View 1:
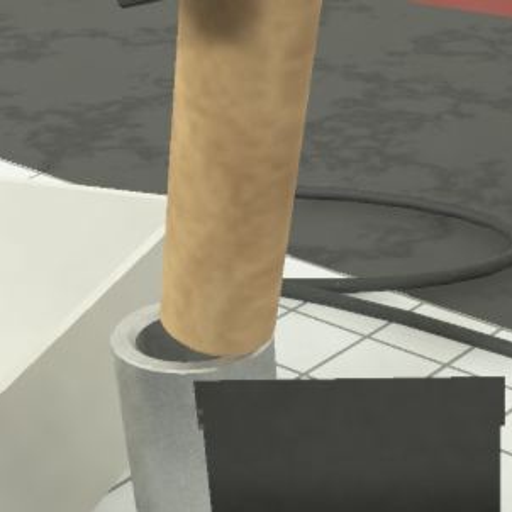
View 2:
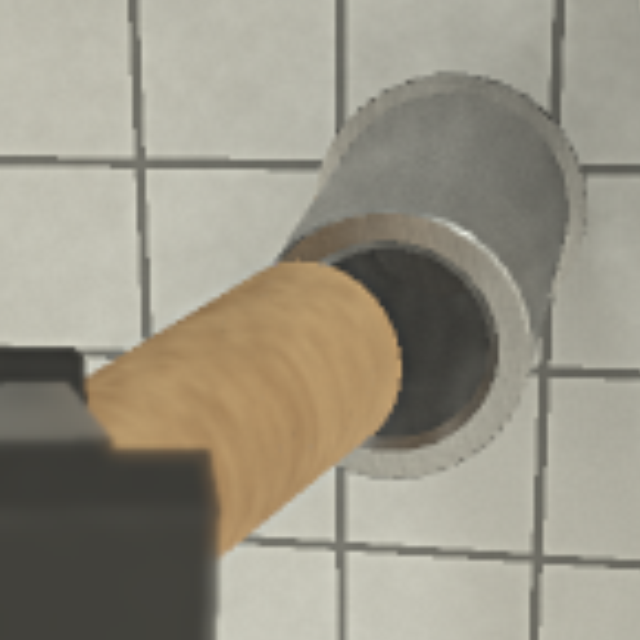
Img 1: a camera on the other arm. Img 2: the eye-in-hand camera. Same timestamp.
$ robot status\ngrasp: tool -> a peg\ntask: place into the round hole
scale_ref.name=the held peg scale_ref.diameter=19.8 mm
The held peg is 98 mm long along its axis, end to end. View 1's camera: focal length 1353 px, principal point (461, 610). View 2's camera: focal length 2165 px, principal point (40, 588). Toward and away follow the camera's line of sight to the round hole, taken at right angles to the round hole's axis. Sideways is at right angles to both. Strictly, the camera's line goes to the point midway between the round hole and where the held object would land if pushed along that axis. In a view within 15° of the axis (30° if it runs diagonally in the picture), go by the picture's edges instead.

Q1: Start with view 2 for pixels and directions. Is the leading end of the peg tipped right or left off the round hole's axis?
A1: Right

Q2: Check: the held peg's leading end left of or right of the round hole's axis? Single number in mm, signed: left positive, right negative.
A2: 6.2

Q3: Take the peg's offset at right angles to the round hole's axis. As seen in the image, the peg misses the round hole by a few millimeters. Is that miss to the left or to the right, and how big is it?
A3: To the left, 6.2 mm

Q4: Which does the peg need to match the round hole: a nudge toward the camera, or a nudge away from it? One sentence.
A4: It needs a nudge toward the camera.

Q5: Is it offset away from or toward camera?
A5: Away
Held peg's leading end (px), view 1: (217, 327)
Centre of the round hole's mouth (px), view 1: (192, 332)
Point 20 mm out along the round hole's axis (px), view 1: (180, 224)
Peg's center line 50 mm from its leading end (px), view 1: (245, 52)
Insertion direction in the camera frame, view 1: [-0.02, 0.78, 0.62]
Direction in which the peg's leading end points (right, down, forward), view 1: [-0.21, 0.66, 0.72]
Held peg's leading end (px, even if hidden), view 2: (316, 352)
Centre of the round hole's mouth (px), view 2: (387, 348)
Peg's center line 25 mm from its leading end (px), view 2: (203, 432)
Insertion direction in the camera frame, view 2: [0.28, -0.42, 0.86]
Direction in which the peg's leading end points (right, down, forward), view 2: [0.51, -0.37, 0.77]
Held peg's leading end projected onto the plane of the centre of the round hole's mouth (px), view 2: (321, 342)
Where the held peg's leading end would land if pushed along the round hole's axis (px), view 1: (218, 343)

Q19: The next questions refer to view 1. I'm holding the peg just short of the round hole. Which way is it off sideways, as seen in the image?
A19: Right.

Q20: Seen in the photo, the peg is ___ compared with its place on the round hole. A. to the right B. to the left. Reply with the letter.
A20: A
